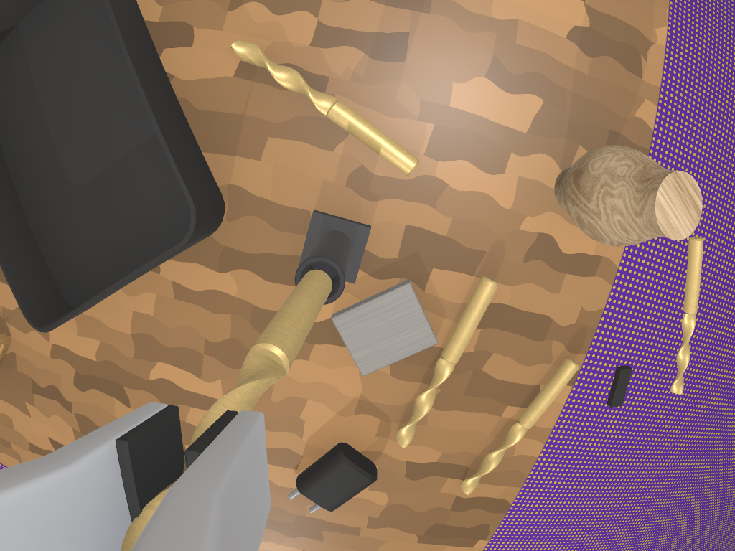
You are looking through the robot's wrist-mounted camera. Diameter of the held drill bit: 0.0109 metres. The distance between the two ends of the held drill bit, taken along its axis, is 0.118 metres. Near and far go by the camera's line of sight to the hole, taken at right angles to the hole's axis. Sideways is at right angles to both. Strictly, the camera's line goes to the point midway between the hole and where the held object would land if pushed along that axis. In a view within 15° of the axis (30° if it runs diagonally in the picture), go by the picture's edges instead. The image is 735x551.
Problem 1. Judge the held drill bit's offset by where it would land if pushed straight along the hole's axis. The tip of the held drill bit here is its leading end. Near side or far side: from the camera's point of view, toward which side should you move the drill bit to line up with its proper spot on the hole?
Far side

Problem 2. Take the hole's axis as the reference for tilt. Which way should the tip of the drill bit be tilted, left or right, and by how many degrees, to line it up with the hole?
Left, 4 degrees

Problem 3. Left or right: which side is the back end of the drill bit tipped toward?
Left

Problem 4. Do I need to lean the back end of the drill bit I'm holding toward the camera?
Yes.

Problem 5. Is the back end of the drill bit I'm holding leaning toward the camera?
No.
